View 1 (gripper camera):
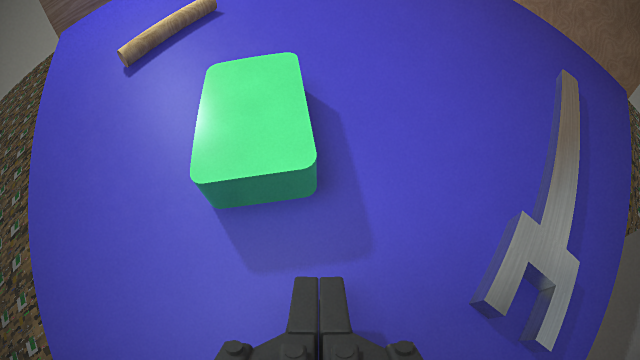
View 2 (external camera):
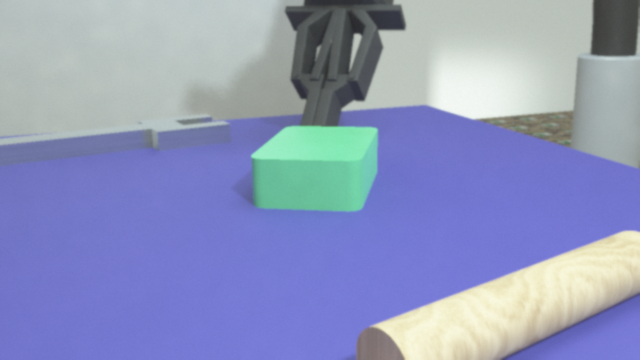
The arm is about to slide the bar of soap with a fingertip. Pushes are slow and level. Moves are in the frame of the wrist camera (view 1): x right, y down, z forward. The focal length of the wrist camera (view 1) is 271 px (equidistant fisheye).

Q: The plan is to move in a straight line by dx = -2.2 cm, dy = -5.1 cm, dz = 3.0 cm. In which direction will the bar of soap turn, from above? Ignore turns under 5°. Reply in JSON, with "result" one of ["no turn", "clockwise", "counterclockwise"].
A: {"result": "no turn"}

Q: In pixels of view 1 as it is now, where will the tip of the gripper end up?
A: (272, 175)

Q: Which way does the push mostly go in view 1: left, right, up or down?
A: up

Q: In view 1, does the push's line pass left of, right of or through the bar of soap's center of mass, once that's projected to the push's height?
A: Through it
